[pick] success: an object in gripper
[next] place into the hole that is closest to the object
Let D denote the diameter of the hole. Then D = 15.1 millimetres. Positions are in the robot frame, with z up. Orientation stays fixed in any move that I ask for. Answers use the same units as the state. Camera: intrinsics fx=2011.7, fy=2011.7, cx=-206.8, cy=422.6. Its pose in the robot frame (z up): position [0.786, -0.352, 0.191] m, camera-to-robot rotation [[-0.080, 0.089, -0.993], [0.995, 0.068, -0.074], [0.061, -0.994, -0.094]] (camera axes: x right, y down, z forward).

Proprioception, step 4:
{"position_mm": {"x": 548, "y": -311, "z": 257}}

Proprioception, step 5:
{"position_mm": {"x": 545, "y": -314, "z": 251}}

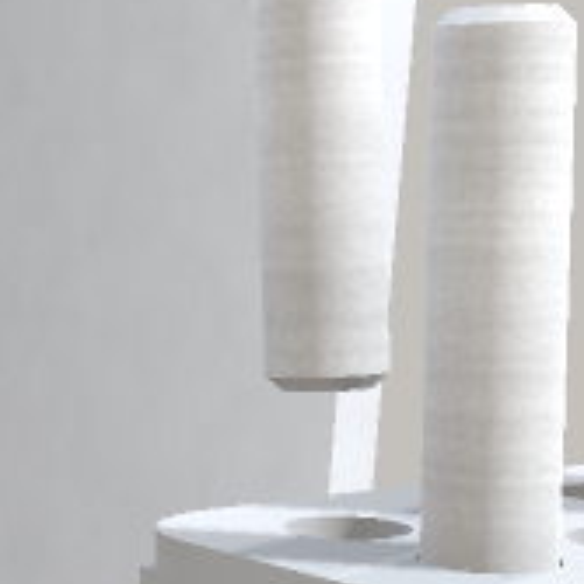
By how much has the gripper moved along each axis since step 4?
{"x": -3, "y": -3, "z": -6}
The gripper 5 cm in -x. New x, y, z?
{"x": 495, "y": -314, "z": 251}
